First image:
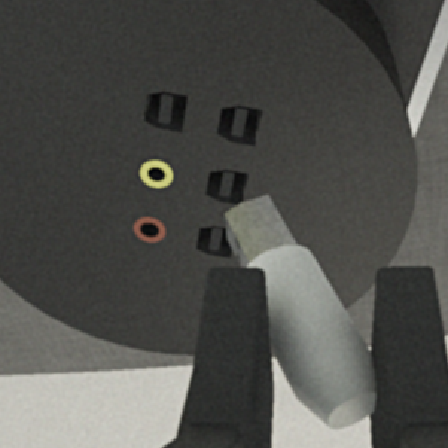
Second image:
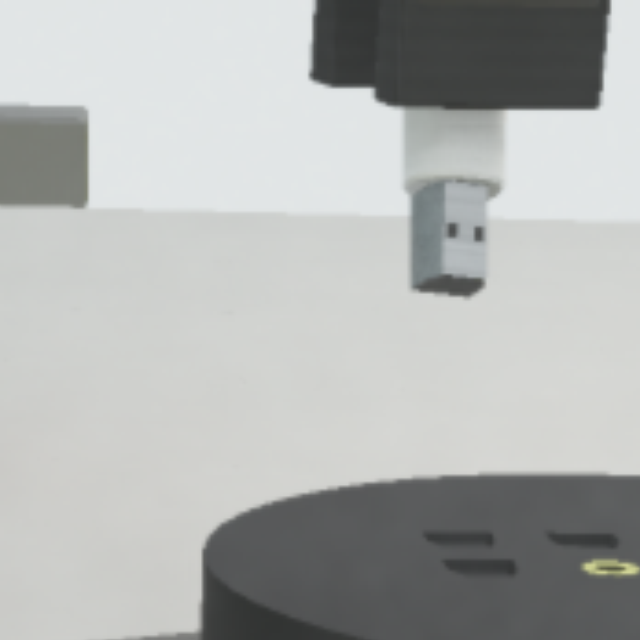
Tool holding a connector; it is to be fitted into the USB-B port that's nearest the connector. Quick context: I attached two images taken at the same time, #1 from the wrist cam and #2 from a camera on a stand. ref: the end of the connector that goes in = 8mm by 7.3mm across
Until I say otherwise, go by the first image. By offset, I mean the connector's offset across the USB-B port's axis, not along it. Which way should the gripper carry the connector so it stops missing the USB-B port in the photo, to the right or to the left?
It should carry it to the left.

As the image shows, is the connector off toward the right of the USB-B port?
Yes

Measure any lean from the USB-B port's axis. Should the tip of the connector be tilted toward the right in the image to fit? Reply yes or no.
yes

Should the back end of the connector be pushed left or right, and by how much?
Left, 25°

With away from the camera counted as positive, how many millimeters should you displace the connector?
2.2 mm

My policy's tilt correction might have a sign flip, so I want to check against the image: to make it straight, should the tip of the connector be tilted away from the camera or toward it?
The tip should be tilted away from the camera.

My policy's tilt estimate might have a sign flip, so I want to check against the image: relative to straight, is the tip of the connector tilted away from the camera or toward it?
The tip is tilted toward the camera.

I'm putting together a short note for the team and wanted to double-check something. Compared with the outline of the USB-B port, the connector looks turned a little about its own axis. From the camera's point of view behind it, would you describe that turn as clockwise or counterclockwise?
Counterclockwise

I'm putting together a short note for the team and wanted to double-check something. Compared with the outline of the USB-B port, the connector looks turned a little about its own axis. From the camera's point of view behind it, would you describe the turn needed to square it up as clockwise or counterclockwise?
Clockwise
